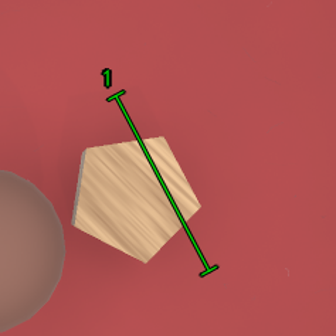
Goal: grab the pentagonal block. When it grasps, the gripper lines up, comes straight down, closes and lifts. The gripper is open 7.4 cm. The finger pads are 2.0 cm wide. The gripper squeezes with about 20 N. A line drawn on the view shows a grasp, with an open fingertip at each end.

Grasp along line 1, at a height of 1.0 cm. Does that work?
Yes.
